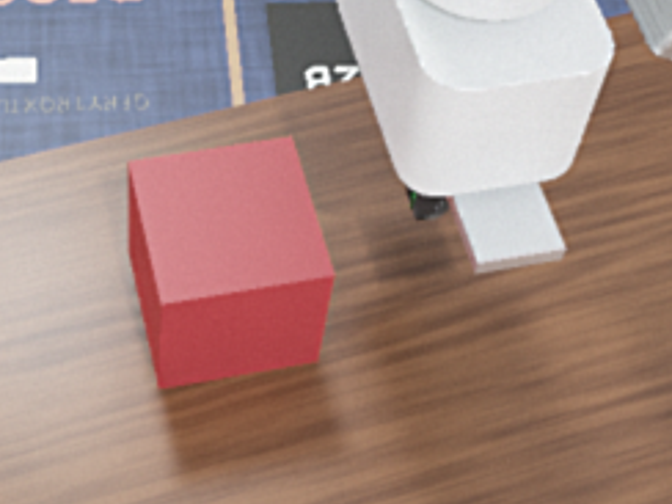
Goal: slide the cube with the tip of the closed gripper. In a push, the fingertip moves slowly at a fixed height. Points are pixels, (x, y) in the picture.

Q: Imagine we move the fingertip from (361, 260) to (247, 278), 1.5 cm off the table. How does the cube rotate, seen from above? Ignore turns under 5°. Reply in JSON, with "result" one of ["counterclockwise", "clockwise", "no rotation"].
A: {"result": "no rotation"}
